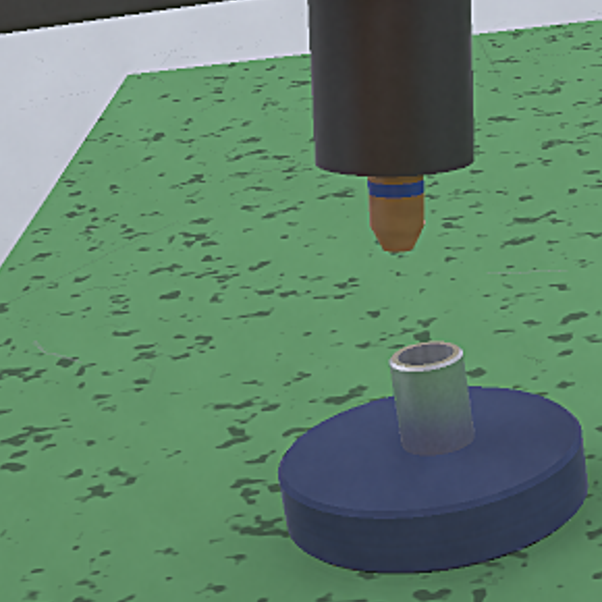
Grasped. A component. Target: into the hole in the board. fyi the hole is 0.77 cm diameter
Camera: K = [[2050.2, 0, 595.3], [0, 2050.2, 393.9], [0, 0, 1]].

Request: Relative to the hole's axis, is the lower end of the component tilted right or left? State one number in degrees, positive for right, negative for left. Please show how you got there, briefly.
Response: Lower end at (398, 248)
30 mm back along its center line: (390, 21)
If it were straight, that would be at (364, 26)
The difference has a component of 26.1 px right
At about 7.83 px/mm, that's 26.1 / 7.83 = 3.3 mm
Its back end leans asin(3.3 / 30) = 6° that way, so its lower end points left
=> -6

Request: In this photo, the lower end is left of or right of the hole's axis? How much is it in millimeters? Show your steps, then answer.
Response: Lower end at (398, 248), hole at (425, 354)
Gap along the axis ≈ 15.2 mm
Pushed straight in, it lands at (414, 354)
Its miss has a component of 11.5 px left
Scale that way ≈ 7.39 px/mm
Offset = 11.5 / 7.39 = 1.6 mm
=> 1.6 mm left

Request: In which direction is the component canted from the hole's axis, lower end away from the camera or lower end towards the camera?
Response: towards
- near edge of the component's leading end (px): (398, 252)
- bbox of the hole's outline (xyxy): [397, 343, 453, 365]
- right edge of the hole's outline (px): (453, 350)
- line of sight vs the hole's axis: 69°
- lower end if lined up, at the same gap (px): (409, 248)
